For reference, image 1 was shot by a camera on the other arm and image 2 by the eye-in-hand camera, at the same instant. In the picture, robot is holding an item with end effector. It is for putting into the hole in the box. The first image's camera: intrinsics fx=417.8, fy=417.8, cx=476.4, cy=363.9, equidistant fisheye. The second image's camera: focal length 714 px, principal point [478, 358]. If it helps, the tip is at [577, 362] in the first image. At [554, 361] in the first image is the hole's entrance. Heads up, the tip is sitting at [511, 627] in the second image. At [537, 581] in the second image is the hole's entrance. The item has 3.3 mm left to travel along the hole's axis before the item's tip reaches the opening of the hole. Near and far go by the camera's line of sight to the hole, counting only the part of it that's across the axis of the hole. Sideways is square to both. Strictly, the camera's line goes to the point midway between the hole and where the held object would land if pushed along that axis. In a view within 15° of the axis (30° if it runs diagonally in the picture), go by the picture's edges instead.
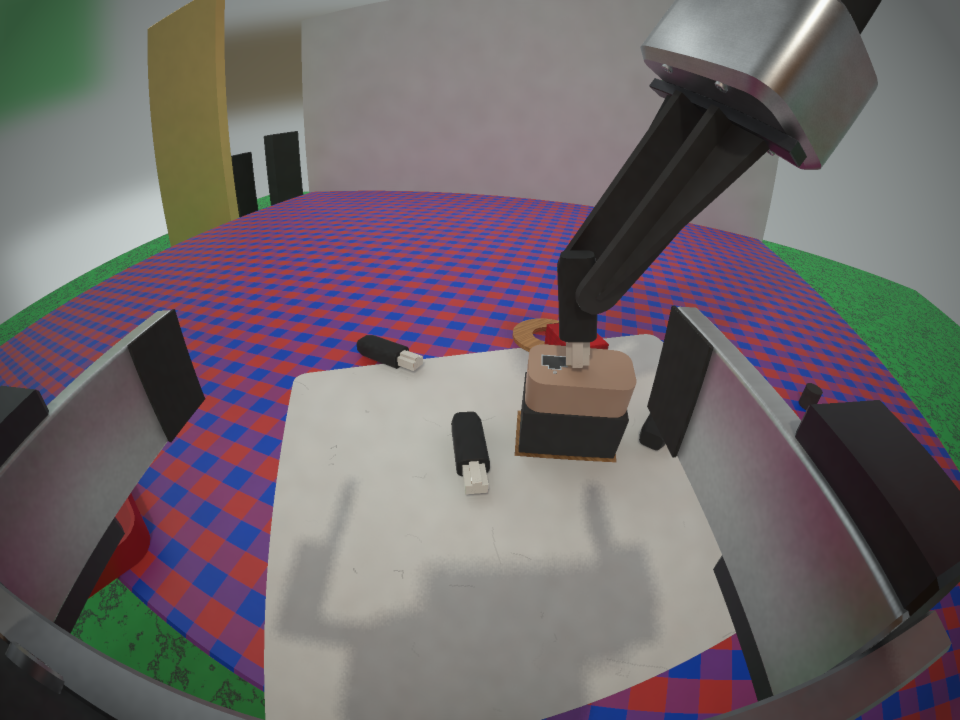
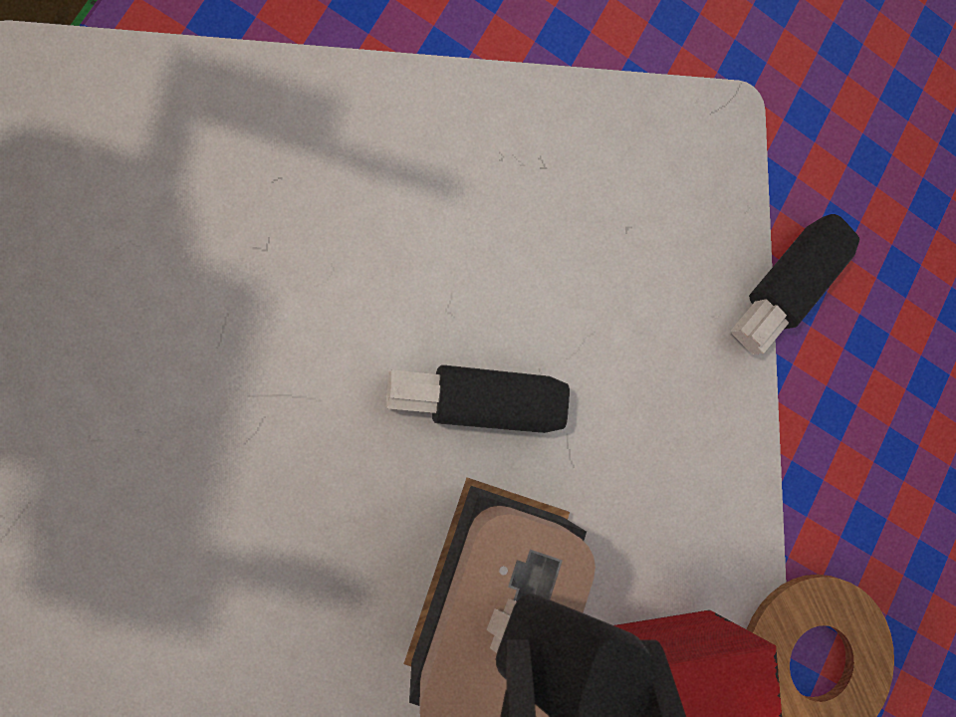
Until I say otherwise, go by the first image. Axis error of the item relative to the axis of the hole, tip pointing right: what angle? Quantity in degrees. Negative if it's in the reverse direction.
+9
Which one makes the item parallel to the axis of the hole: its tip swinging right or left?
Left
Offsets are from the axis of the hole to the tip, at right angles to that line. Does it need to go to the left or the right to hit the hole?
left
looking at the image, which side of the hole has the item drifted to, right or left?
right
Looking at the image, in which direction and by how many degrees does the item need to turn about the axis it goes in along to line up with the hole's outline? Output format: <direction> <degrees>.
counterclockwise 5
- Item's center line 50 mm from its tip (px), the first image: [577, 266]
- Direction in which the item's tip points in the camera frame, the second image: [-0.25, 0.18, 0.95]
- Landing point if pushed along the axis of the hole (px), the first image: [576, 367]
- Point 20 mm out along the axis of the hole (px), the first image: [559, 329]
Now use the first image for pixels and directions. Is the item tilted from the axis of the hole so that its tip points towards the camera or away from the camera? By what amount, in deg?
Towards, 7°
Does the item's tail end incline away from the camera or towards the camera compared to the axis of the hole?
Away
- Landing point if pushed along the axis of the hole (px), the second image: [509, 624]
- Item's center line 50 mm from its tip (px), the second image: [602, 682]
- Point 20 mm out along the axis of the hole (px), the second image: [552, 601]
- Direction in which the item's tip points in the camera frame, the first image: [0.12, 0.83, 0.54]
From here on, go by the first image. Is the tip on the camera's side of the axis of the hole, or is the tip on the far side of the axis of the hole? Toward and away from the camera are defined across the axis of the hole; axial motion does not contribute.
Camera's side
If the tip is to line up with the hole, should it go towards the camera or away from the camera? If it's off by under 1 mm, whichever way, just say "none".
Away
